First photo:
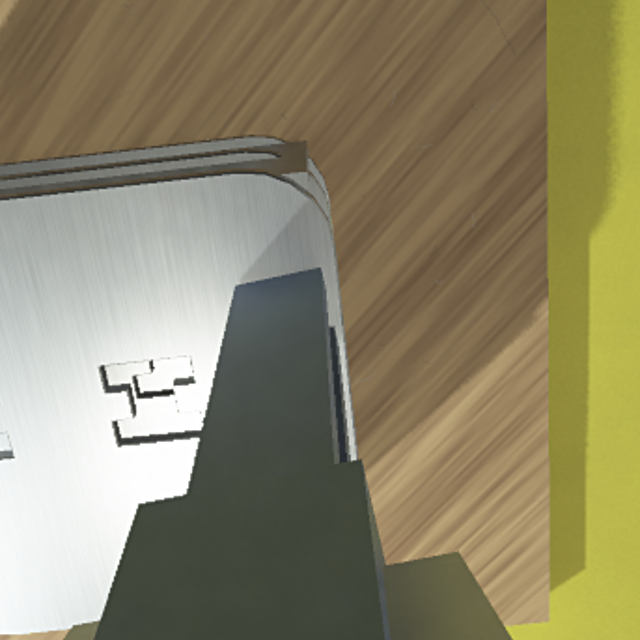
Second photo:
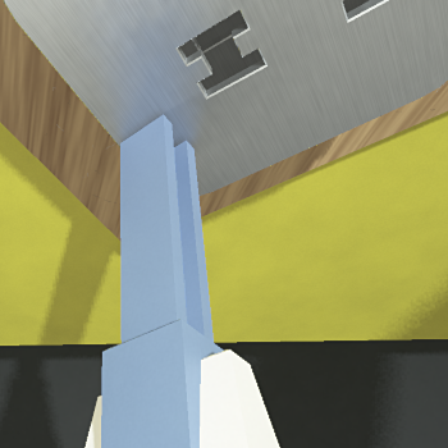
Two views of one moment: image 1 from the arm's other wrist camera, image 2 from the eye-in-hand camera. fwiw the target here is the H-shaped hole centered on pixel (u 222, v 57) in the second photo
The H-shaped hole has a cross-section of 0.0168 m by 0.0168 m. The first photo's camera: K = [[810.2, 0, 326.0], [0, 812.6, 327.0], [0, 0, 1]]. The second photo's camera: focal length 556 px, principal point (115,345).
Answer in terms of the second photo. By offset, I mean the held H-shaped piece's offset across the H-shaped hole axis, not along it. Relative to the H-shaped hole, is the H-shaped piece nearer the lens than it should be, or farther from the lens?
Farther
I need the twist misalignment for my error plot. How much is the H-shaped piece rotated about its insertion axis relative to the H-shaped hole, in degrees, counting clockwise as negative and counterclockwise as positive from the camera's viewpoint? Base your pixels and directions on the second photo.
6°
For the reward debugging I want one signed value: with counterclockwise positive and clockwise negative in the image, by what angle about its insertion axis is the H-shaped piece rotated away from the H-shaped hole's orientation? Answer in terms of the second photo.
6°
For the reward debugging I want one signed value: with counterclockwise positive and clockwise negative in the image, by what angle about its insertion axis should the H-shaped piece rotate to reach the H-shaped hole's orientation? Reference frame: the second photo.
-6°
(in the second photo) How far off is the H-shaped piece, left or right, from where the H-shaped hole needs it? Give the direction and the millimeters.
19.9 mm left
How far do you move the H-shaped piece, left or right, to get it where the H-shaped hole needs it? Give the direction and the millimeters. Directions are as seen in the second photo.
19.9 mm right
